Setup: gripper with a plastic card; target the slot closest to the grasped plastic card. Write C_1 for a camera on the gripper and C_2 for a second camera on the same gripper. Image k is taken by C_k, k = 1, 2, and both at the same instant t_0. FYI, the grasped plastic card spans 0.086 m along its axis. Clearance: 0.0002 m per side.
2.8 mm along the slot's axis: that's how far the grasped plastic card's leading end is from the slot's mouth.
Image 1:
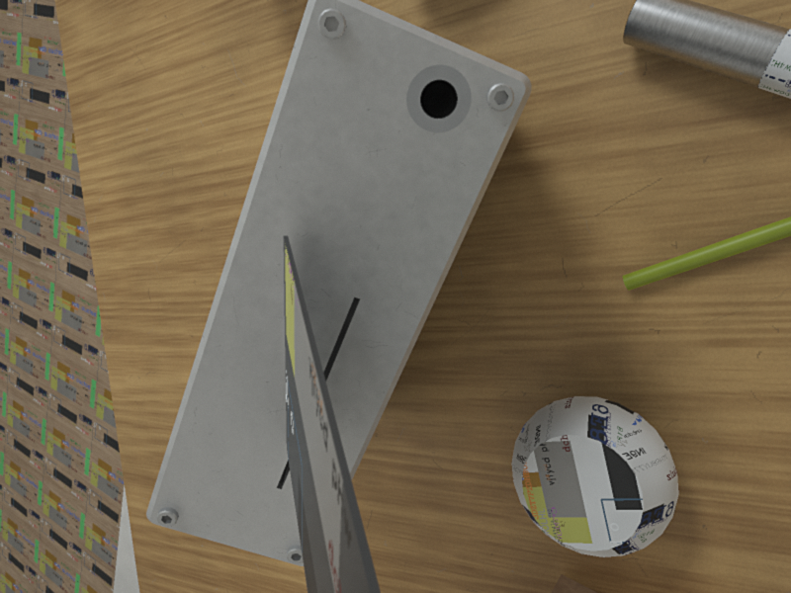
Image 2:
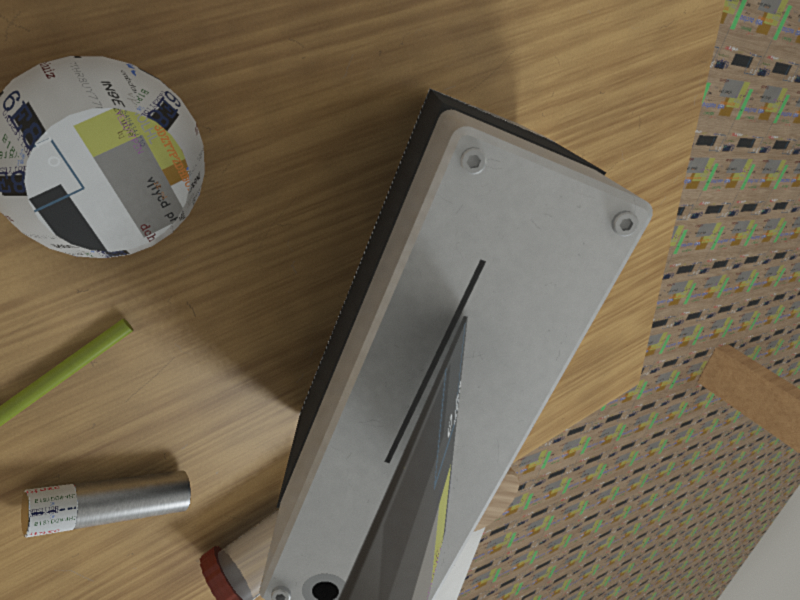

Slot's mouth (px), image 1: (315, 399)
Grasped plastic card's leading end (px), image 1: (287, 351)
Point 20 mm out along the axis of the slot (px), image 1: (304, 453)
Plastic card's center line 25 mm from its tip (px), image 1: (300, 425)
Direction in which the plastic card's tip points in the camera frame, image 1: [-0.25, -0.47, 0.85]
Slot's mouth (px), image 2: (431, 368)
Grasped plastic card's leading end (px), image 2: (454, 429)
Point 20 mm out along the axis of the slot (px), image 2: (438, 418)
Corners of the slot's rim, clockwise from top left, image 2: (478, 263), (484, 265), (390, 460), (385, 458)
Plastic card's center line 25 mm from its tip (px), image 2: (435, 489)
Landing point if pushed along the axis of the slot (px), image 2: (452, 422)
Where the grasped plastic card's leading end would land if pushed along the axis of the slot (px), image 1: (289, 345)
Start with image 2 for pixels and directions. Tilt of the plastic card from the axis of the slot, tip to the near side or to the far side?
Far side
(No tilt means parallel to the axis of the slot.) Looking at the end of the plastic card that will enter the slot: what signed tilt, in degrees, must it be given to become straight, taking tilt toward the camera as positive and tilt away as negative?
9°
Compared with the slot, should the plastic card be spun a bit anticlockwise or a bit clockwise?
clockwise
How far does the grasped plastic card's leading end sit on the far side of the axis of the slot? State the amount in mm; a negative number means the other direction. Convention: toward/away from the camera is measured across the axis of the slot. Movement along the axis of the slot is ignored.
15
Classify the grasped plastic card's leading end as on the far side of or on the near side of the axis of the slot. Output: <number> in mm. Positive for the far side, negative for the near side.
15
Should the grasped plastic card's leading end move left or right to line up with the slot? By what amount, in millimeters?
3 mm left
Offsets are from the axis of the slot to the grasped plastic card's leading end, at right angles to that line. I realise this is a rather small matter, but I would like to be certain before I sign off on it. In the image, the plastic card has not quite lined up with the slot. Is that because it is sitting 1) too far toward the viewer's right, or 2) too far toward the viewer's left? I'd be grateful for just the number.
1
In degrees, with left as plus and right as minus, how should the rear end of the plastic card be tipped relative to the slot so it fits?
-13°
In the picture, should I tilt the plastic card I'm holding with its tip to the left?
Yes
